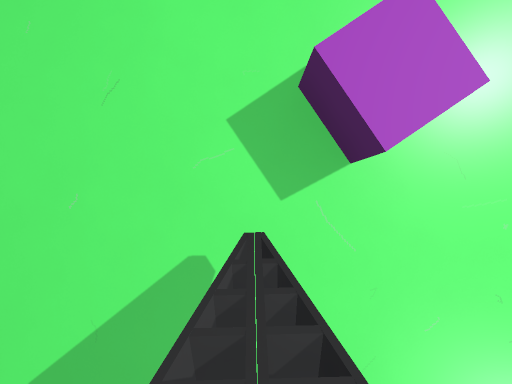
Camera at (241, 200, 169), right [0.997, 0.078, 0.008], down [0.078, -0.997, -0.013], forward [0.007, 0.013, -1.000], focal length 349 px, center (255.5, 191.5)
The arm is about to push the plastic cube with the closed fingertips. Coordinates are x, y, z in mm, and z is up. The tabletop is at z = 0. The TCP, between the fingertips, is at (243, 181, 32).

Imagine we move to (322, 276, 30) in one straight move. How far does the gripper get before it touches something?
About 54 mm

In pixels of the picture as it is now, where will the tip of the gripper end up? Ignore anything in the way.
(469, 22)

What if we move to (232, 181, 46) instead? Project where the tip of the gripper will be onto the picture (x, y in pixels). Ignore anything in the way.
(223, 247)
